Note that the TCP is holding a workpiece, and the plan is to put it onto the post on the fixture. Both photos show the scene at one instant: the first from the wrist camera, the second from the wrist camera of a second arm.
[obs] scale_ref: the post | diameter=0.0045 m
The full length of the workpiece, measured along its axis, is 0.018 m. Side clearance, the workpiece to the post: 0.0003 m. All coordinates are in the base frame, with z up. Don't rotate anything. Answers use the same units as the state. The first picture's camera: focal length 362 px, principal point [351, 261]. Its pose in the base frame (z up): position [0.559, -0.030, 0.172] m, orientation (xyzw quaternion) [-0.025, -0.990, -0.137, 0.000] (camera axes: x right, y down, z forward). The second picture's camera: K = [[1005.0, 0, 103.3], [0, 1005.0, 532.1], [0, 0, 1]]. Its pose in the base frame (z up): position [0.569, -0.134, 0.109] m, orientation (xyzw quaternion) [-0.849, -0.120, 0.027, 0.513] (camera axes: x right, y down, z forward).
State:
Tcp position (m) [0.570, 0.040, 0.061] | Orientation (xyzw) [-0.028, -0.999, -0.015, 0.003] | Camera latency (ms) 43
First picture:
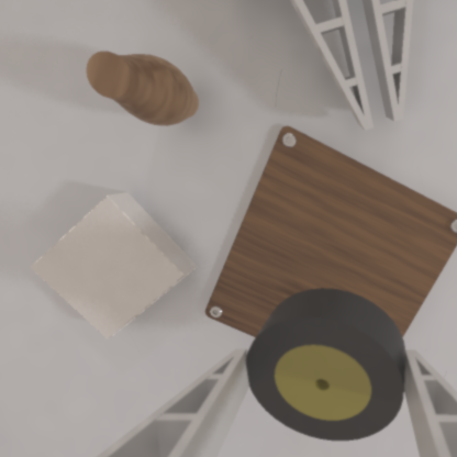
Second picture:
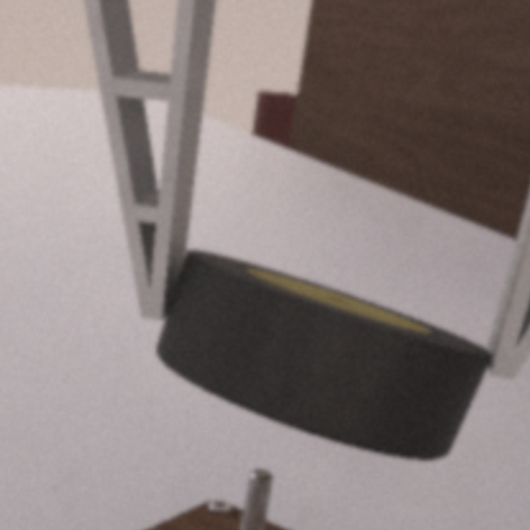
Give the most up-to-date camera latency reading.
43 ms
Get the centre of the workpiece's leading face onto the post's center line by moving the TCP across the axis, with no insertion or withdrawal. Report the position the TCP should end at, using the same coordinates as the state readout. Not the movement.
[0.566, 0.039, 0.061]
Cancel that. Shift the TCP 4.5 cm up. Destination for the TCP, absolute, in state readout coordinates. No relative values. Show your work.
Now at [0.570, 0.040, 0.061]
Move by [0.000, 0.000, 0.045]
x: 0.570 + 0.000 = 0.570
y: 0.040 + 0.000 = 0.040
z: 0.061 + 0.045 = 0.106
=> [0.570, 0.040, 0.106]
